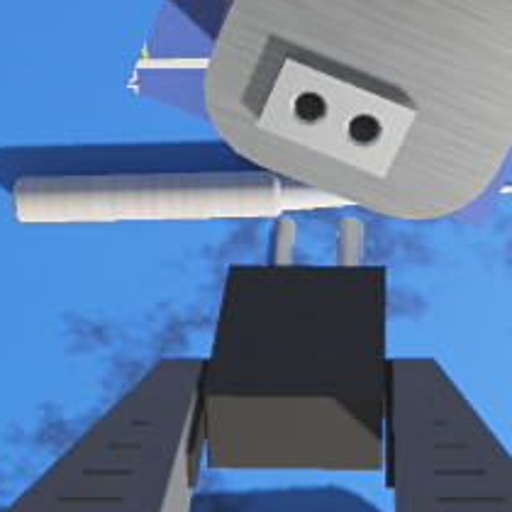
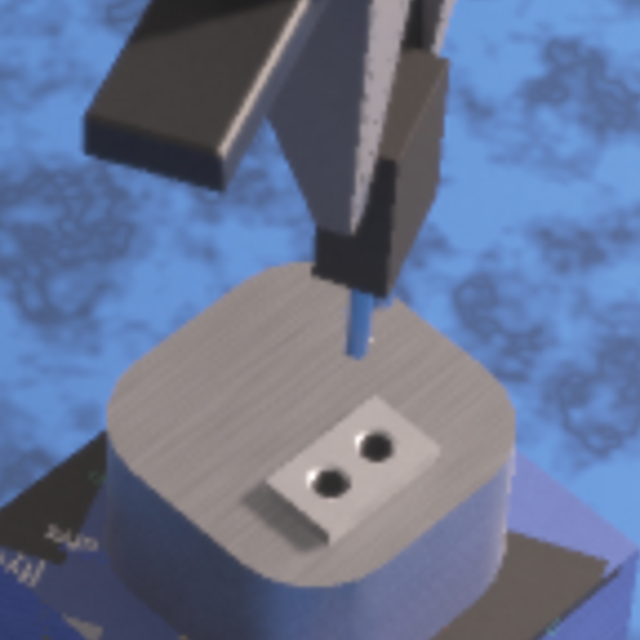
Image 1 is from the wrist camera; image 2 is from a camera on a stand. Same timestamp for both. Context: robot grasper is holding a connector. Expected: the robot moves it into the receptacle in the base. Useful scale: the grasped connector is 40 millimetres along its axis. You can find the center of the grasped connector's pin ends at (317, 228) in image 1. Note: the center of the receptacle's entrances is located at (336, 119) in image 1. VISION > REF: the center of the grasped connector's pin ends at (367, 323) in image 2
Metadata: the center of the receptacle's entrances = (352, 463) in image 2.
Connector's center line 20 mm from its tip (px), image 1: (306, 320)
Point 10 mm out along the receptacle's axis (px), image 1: (332, 152)
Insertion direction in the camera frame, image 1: [0.02, -0.44, 0.90]
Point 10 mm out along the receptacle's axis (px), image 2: (356, 412)
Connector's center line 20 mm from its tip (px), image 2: (377, 212)
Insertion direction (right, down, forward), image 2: [-0.06, 0.67, 0.74]
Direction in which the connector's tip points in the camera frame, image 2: [-0.06, 0.67, 0.74]
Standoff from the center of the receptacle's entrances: 28.4 mm
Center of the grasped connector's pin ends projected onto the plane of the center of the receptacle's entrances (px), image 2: (357, 471)
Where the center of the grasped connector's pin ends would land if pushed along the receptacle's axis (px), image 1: (329, 125)
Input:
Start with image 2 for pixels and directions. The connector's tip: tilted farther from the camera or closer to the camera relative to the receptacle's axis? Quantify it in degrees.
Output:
0°
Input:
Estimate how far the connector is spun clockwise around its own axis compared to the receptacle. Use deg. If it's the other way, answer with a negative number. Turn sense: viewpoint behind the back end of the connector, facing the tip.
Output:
-24
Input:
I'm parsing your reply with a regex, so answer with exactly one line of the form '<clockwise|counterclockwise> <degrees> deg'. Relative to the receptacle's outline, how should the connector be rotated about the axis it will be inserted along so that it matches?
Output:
clockwise 24 deg
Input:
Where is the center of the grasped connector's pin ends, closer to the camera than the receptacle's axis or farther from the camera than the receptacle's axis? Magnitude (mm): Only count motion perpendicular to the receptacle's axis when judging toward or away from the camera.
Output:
1.2 mm closer
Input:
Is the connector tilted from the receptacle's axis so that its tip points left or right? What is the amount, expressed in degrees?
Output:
0°
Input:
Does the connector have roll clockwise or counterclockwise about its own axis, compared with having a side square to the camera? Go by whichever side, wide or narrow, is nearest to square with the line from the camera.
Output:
Clockwise
